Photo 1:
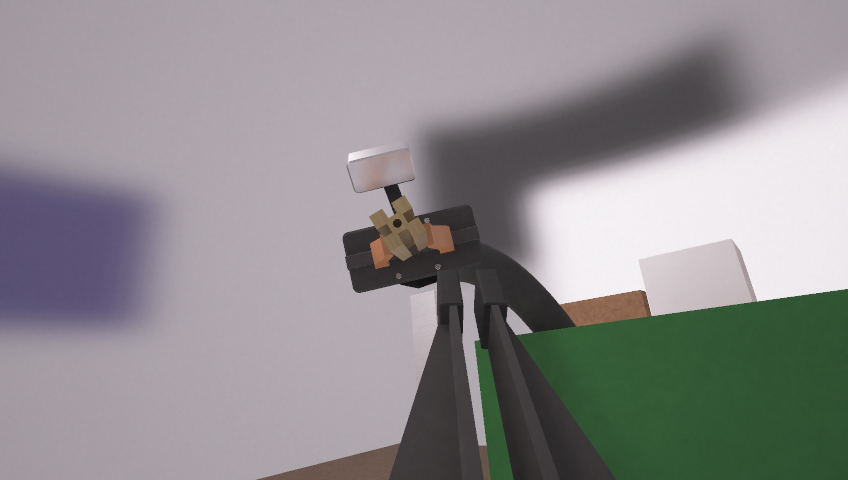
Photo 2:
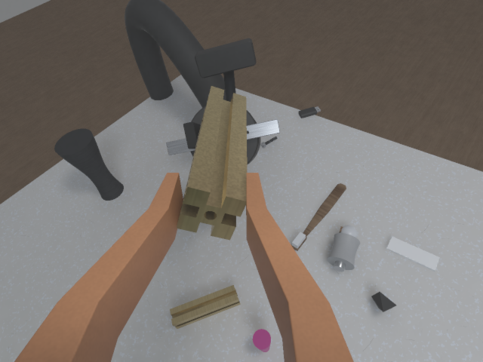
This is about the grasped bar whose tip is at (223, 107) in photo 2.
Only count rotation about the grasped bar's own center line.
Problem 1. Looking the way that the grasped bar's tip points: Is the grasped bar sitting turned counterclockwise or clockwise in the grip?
Clockwise
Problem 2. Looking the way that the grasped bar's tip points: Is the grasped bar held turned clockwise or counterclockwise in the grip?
Clockwise
